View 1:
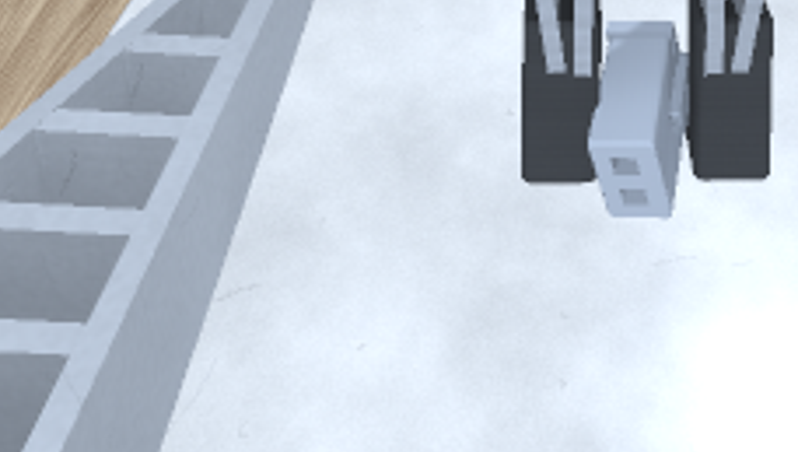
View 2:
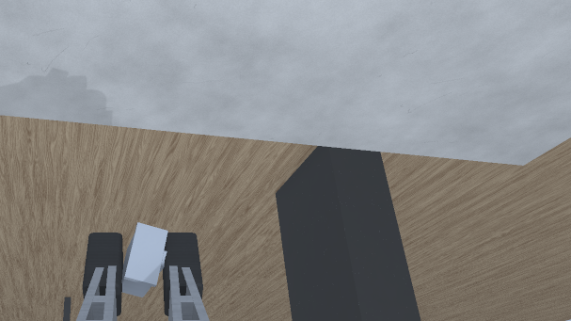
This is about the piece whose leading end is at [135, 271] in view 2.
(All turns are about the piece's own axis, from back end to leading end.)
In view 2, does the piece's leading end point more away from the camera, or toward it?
Away
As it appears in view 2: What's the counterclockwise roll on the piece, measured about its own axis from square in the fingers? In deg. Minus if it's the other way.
-12
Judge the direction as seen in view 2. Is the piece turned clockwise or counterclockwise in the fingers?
Clockwise
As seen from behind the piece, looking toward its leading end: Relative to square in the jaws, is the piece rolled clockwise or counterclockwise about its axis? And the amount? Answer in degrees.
12 deg clockwise
